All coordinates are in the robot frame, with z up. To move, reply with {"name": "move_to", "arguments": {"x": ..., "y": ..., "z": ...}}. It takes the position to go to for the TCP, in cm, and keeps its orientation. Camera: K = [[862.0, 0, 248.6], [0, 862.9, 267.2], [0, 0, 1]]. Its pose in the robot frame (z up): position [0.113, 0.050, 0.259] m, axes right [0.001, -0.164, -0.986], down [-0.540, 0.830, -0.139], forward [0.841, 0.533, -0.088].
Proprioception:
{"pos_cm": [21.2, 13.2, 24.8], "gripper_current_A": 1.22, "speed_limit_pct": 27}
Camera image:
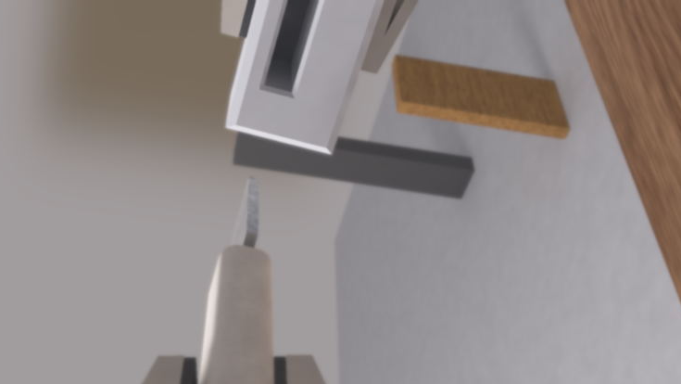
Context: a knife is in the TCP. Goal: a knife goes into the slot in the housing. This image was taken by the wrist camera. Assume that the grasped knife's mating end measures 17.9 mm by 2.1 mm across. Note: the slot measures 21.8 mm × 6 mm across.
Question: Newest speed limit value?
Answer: 27%
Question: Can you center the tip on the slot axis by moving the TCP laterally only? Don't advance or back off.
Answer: {"name": "move_to", "arguments": {"x": 21.2, "y": 9.8, "z": 24.4}}
